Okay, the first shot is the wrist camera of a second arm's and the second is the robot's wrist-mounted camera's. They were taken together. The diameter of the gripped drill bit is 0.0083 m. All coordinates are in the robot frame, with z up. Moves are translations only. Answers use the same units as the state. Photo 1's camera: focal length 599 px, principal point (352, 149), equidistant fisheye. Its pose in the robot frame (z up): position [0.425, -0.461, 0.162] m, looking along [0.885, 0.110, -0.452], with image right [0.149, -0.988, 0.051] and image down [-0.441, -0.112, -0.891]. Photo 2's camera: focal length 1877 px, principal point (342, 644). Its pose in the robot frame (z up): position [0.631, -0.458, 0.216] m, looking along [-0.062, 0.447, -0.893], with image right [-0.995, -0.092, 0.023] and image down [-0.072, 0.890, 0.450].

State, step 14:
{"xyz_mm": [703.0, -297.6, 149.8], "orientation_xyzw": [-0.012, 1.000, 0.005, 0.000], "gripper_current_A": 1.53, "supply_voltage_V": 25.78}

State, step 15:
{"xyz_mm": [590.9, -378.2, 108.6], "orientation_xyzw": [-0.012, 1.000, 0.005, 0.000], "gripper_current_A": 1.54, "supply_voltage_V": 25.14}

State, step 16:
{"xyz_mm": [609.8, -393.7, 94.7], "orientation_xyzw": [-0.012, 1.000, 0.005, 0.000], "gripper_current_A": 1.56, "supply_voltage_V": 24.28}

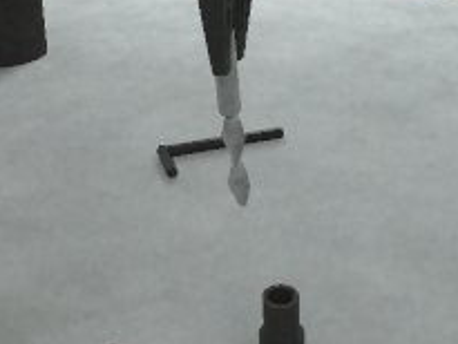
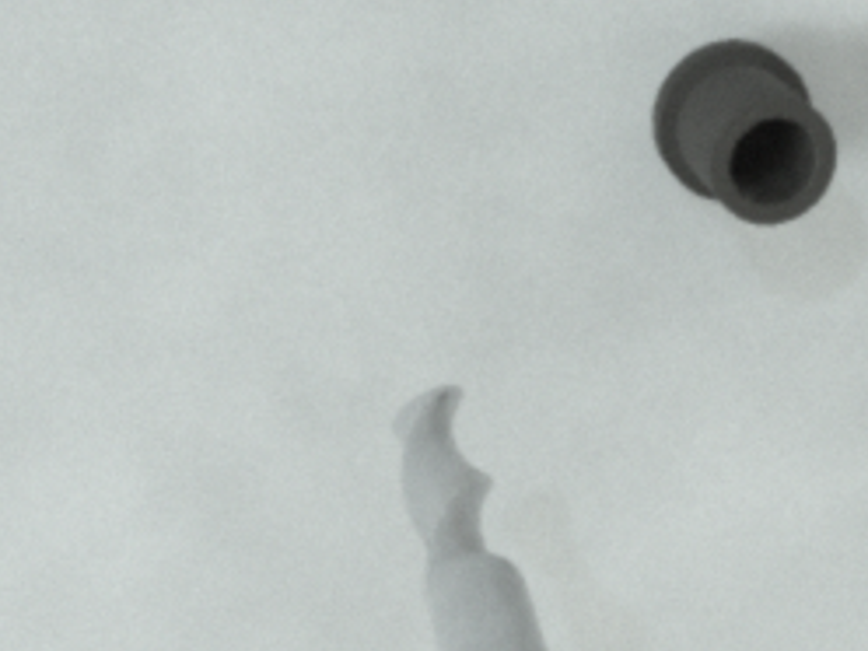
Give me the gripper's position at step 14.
[703.0, -297.6, 149.8]
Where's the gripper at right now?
[609.8, -393.7, 94.7]
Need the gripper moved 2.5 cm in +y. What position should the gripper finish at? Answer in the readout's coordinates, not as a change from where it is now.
[609.8, -368.7, 94.7]
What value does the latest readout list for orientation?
[-0.012, 1.000, 0.005, 0.000]
